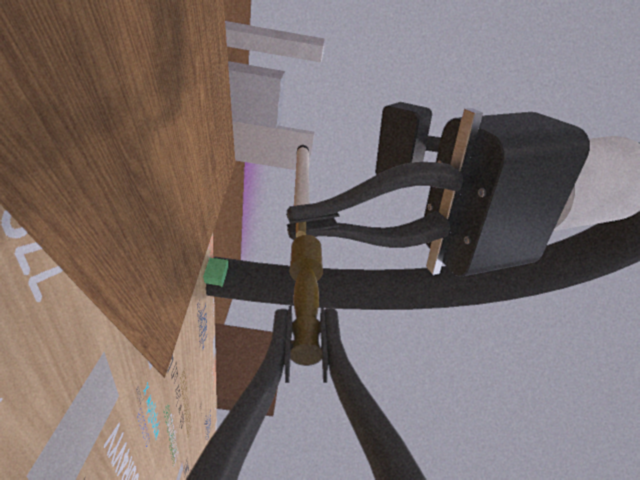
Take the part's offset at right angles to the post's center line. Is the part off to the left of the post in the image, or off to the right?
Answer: It's off to the right.
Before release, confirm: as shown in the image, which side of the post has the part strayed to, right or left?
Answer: Right
